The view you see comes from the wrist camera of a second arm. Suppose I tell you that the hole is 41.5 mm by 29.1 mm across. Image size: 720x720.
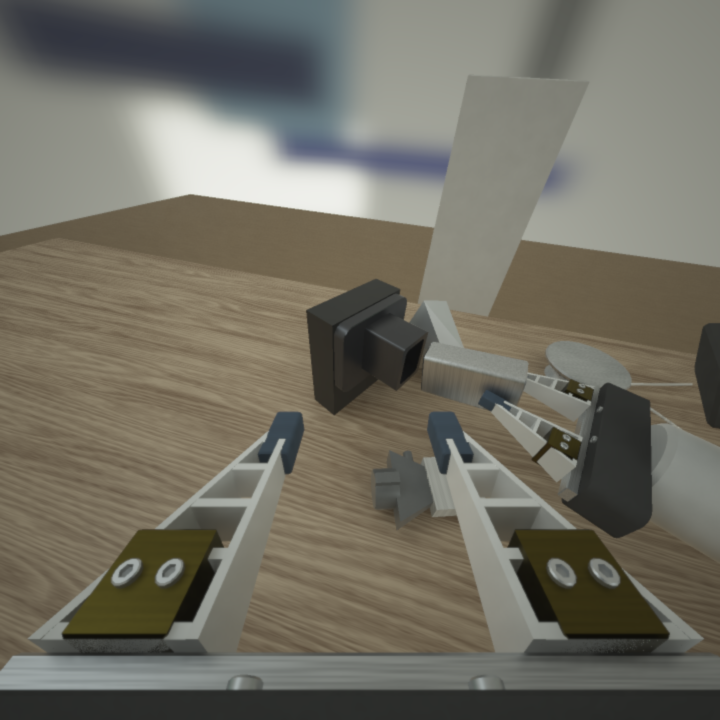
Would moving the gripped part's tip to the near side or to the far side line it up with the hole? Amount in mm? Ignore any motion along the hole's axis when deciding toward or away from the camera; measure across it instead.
Can't tell exactly from this view: somewhere between 7 mm to the near side and 5 mm to the far side. A closer look or another angle would help.
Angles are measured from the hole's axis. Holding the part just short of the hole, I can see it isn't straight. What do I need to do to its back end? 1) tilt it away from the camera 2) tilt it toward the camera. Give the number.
2
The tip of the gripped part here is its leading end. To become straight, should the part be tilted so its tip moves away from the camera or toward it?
It should be tilted so its tip moves away from the camera.
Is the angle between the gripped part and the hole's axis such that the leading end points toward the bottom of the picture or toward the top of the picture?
Down
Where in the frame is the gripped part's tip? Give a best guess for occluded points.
(426, 366)
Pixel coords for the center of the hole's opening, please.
(411, 362)
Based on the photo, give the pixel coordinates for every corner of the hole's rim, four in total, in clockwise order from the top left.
(406, 352), (424, 337), (416, 370), (399, 385)
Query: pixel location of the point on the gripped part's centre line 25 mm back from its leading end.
(454, 373)
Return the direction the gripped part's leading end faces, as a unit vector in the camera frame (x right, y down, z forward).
[-0.88, -0.23, 0.42]
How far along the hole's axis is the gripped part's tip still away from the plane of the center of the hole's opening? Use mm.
13 mm
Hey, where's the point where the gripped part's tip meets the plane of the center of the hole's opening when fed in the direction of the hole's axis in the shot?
(414, 359)
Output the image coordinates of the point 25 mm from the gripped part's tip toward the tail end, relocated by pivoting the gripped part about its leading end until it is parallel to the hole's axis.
(451, 380)
